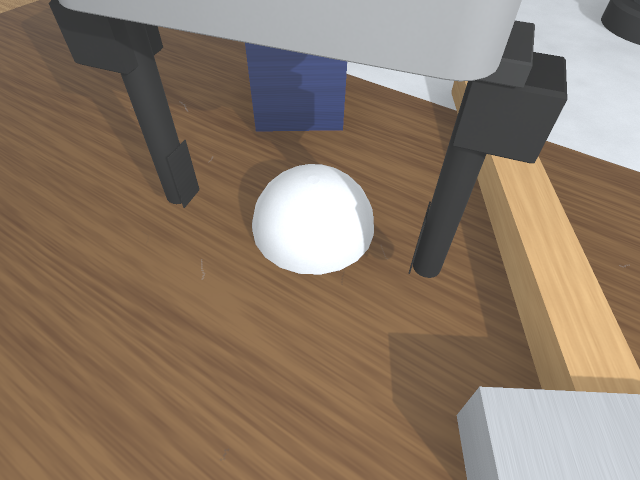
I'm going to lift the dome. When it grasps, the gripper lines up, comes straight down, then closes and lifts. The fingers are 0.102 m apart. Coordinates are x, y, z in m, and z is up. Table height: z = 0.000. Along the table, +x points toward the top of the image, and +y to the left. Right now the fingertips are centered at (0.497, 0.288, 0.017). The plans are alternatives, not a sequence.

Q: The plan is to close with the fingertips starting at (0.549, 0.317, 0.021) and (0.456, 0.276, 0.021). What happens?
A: It slips out as the fingers close.

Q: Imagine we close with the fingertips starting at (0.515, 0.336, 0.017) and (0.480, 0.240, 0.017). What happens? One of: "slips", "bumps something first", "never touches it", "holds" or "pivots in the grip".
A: slips

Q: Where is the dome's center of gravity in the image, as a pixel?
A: (313, 209)

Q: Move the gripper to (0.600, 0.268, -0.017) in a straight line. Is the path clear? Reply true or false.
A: false
